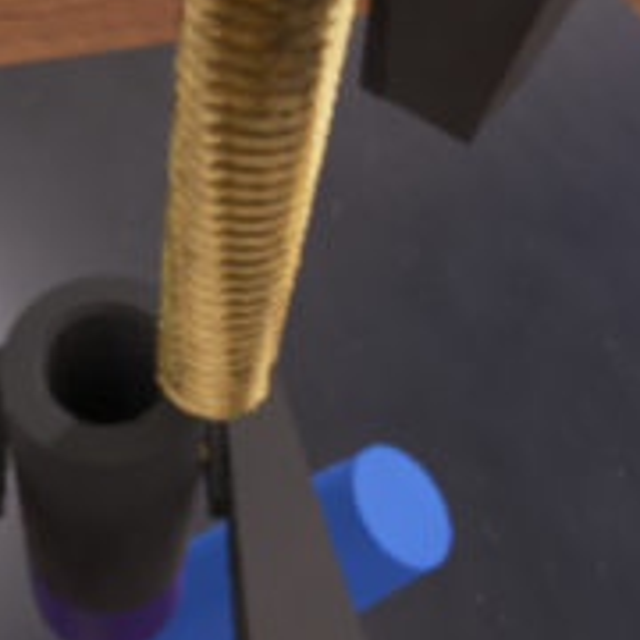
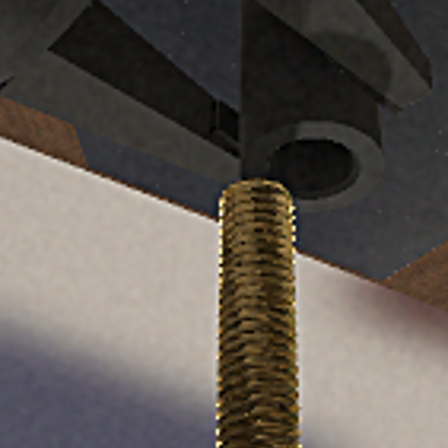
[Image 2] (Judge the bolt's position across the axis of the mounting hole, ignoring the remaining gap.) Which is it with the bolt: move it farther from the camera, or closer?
Move it closer to the camera, 6.8 mm.
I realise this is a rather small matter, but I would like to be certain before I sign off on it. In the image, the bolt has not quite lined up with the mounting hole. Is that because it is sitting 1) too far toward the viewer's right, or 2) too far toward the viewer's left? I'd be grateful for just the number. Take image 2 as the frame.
2
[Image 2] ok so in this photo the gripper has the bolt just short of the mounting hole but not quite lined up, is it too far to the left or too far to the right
too far to the left
